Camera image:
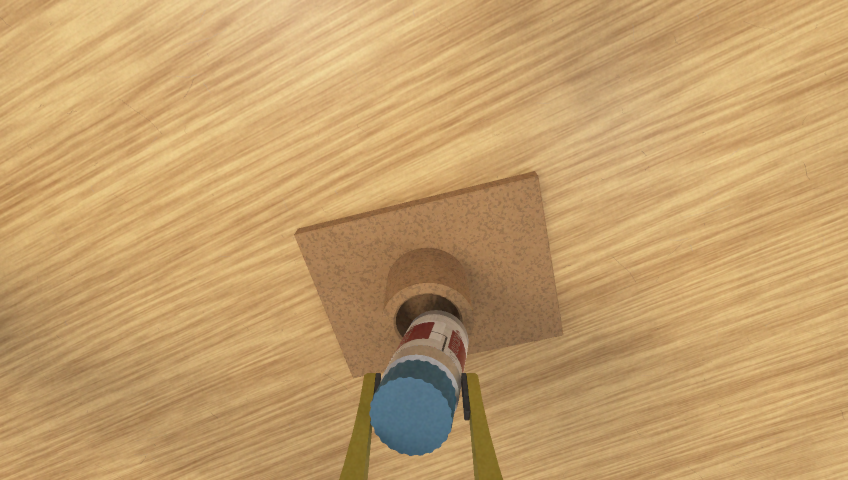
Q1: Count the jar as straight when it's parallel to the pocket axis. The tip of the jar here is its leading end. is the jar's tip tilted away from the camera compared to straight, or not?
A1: yes
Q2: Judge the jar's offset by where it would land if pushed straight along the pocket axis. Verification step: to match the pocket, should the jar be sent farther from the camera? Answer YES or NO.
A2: NO
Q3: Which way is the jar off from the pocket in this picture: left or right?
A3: right
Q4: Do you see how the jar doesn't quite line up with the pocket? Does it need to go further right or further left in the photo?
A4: It needs to go further left.
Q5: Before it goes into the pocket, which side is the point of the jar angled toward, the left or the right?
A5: It's angled toward the right.
